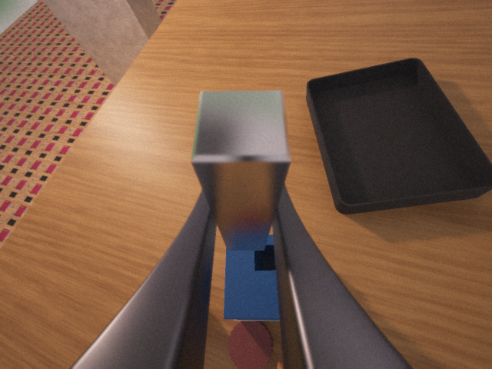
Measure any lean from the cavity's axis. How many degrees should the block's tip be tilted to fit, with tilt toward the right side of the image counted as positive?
11°
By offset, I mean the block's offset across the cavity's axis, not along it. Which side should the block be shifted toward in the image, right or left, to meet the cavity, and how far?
Right, 1 mm
